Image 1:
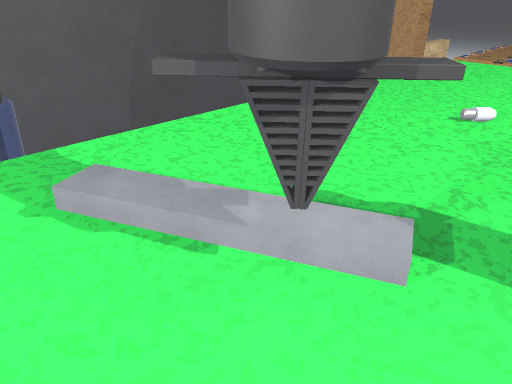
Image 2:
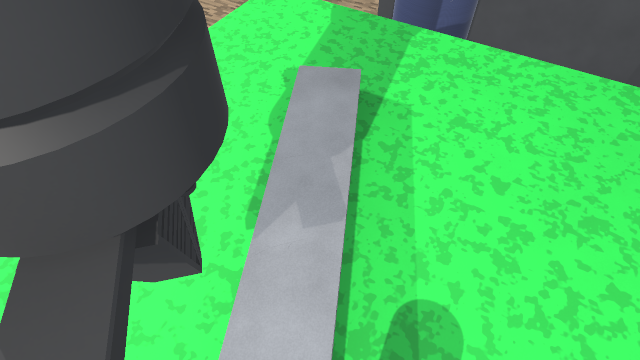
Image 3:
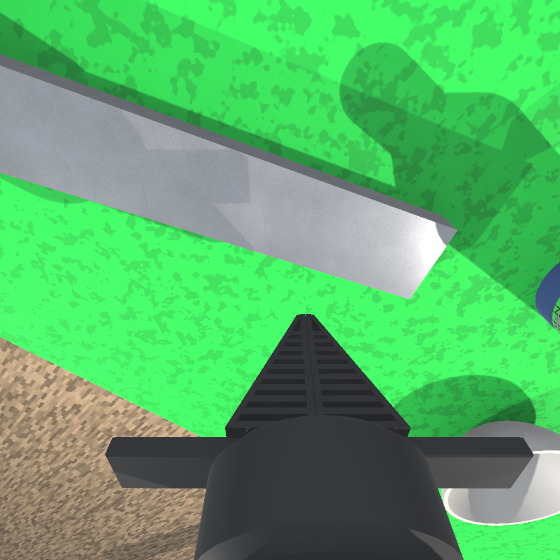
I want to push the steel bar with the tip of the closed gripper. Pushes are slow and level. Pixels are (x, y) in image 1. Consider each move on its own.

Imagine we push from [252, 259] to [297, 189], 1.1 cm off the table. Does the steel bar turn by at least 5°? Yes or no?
Yes

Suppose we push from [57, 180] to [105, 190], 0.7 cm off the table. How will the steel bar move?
It slides along with almost no turn.

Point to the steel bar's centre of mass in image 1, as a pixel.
[221, 213]

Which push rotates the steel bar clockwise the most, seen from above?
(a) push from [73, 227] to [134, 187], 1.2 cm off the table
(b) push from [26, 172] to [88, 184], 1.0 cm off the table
(a)
